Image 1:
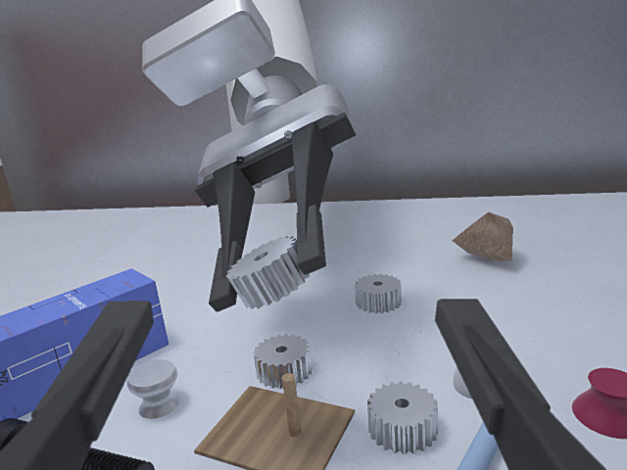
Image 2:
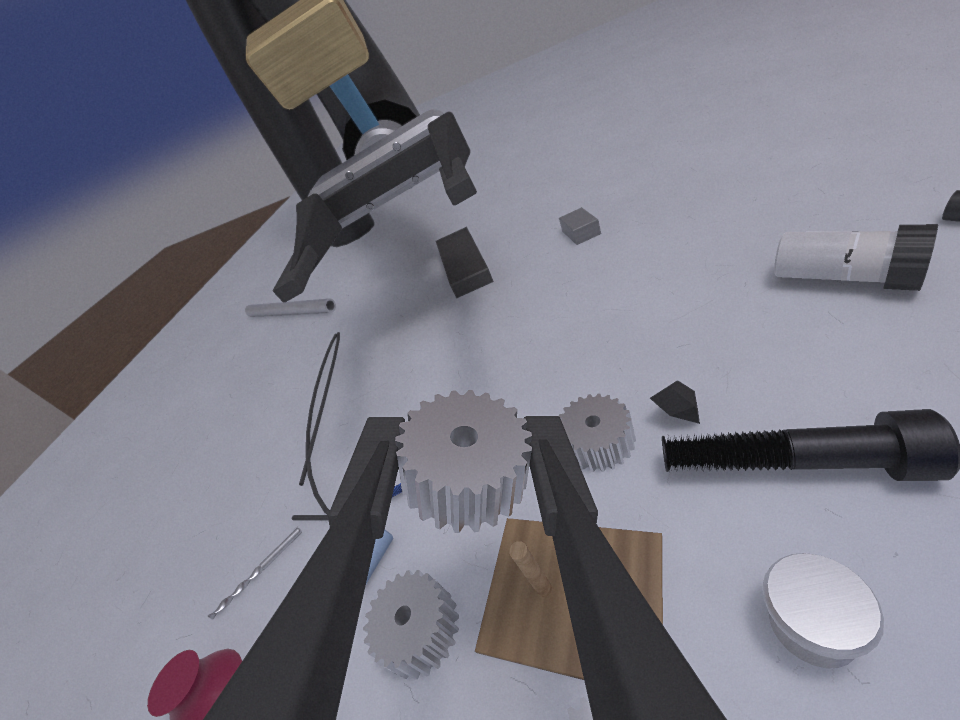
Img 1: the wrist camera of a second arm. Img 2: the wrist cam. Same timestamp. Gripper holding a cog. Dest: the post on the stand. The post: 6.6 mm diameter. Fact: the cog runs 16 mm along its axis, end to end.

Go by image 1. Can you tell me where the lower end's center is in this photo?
(277, 285)
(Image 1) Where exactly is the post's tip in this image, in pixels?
(288, 377)
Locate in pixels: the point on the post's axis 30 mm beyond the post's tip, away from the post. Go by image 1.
(281, 324)
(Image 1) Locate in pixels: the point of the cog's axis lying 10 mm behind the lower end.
(267, 267)
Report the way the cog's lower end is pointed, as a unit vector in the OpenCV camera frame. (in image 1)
[0.45, 0.84, 0.29]
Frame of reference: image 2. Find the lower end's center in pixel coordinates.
(464, 474)
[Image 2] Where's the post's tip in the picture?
(518, 550)
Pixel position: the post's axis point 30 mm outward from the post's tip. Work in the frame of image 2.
(489, 507)
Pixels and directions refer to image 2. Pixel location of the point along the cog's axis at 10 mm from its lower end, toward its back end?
(464, 451)
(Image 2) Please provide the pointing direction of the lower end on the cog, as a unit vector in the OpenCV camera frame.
[-0.02, 0.78, 0.63]
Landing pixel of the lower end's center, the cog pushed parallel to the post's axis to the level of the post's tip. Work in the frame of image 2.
(517, 552)
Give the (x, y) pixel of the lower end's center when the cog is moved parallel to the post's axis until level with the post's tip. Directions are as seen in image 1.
(289, 376)
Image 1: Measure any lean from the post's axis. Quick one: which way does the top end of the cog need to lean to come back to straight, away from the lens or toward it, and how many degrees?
Toward the lens, 4°
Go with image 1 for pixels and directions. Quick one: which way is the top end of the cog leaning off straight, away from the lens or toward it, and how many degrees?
Away from the lens, 4°
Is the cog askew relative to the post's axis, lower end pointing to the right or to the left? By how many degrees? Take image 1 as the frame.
right, 22°
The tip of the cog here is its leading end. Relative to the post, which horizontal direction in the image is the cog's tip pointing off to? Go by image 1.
Right
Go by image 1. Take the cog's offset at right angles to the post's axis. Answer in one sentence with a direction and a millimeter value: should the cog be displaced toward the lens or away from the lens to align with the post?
It should be displaced 0.7 mm toward the lens.
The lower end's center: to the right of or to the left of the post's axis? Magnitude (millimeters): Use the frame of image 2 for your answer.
left, 0.3 mm
